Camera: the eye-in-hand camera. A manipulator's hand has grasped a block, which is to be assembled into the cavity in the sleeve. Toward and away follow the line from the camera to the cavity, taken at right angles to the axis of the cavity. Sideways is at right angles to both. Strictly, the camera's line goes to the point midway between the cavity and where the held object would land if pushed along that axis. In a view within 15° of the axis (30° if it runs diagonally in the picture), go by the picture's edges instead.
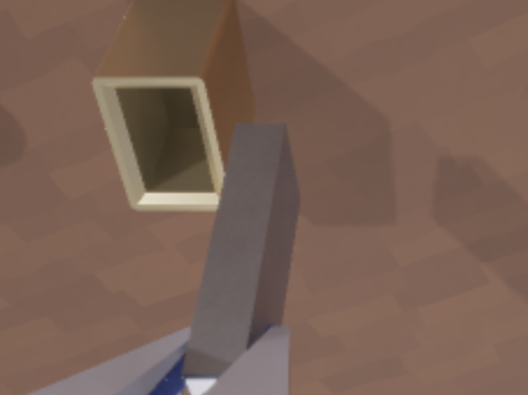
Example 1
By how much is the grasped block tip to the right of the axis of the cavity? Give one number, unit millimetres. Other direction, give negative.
20
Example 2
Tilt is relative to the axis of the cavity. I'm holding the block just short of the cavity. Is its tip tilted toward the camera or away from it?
Toward the camera.
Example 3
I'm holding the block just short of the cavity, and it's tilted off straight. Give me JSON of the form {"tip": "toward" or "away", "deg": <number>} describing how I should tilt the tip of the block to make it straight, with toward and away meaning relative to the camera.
{"tip": "away", "deg": 7}
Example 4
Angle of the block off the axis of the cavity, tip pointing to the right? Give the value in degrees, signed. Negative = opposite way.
-3
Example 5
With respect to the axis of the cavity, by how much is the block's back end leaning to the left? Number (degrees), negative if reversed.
-3
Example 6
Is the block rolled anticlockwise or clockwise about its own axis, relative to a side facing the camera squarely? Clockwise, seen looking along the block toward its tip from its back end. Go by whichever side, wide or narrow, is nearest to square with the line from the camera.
Anticlockwise
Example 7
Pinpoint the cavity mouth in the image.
(165, 147)
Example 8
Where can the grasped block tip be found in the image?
(269, 160)
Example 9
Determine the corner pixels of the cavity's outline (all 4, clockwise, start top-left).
(112, 92), (188, 92), (213, 198), (143, 198)
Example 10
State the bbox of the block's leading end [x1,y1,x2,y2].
[239, 122, 297, 194]
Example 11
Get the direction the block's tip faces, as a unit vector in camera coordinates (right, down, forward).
[0.00, -0.79, 0.62]
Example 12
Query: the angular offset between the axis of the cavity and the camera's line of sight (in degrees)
40°
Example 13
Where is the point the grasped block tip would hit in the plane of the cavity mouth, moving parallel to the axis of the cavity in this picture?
(272, 150)
